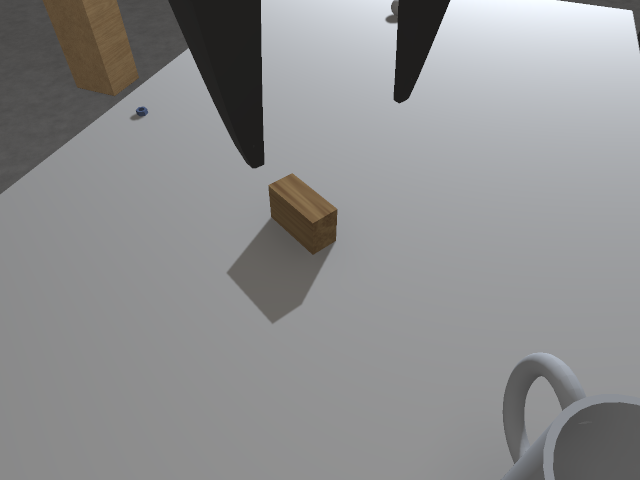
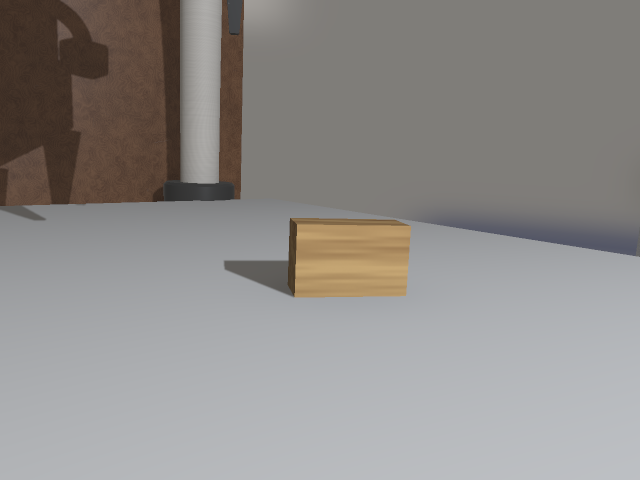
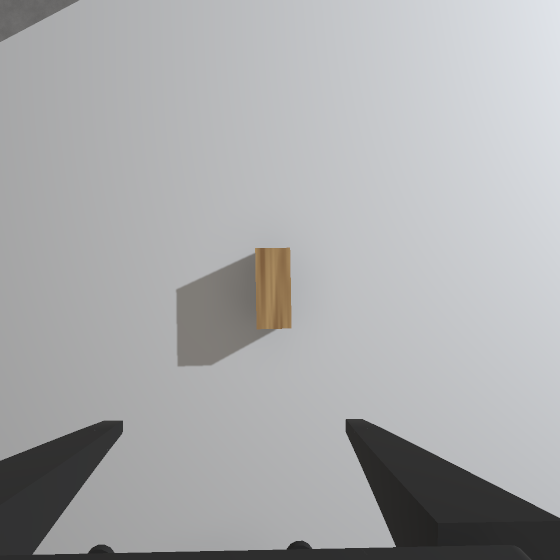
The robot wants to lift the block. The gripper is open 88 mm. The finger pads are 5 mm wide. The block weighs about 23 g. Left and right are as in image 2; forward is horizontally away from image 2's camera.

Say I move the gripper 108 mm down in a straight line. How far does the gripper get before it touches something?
All the way
